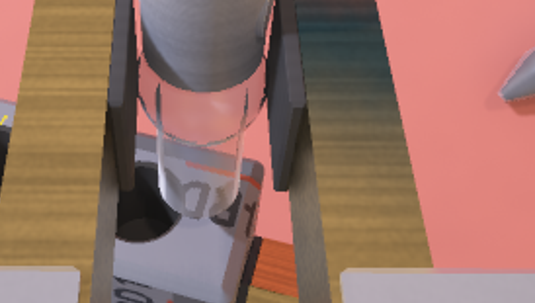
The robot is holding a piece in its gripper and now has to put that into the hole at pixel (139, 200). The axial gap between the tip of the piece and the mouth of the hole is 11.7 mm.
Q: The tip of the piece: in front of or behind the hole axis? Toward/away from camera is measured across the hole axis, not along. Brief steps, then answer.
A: Tip at [199, 183], hole at [139, 200]
Gap along the axis ≈ 11.7 mm
Pushed straight in, it lands at [198, 215]
Its miss has a component of 17.0 px toward the viewer
Scale that way ≈ 4.77 px/mm
Offset = 17.0 / 4.77 = 3.6 mm
So: In front
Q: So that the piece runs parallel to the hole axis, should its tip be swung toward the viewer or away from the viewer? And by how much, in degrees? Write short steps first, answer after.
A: If it were straight, the piece would be seen about 30° from end-on
It's seen about 30° from end-on
Its tail end leans 30 - 30 = 0°
So: 0°
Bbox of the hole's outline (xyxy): [97, 164, 181, 239]
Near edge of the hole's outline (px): [139, 239]
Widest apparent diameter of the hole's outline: 84 px
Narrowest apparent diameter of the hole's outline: 74 px
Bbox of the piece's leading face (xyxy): [161, 151, 236, 217]
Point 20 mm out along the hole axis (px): [134, 142]
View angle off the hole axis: 29°
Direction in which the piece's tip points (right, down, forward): [0.01, 0.64, 0.77]
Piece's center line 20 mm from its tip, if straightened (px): [201, 118]
